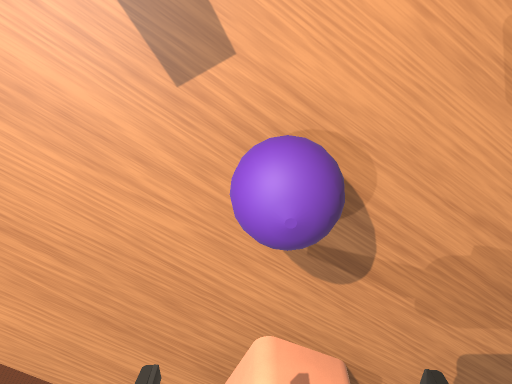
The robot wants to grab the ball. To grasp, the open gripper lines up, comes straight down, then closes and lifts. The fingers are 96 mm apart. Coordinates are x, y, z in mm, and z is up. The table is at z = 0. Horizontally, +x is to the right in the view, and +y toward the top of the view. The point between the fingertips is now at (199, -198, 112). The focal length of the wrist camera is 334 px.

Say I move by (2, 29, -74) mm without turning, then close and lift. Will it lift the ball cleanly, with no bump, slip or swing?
Yes

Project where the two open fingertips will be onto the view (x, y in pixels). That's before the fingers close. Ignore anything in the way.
(195, 205) and (377, 206)

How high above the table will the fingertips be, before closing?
38 mm

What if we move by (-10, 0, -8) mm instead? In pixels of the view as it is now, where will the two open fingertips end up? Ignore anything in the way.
(140, 350) and (386, 355)

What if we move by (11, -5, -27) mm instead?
(202, 322) and (417, 325)

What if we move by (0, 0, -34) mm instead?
(181, 301) and (389, 304)
